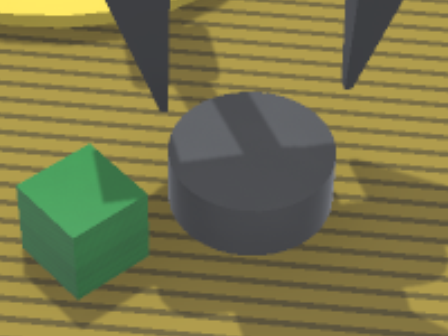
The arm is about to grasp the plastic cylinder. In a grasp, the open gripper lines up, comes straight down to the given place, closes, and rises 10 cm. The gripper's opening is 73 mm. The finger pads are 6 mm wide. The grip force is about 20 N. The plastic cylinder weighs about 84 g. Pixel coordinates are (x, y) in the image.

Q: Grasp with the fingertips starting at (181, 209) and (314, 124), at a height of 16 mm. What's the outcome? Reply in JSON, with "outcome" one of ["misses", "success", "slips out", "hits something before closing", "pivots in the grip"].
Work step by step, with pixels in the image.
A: Way in: clear.
The fingers overlap it by 10 mm from their tips.
Width at the pads: 67 mm
Once gripped, the pads press on it head-on.
Weight: about 84 g
Center of mass: (251, 172), 2 mm horizontally from the middle of where it's gripped
The pads can hold that.
Answer: {"outcome": "success"}
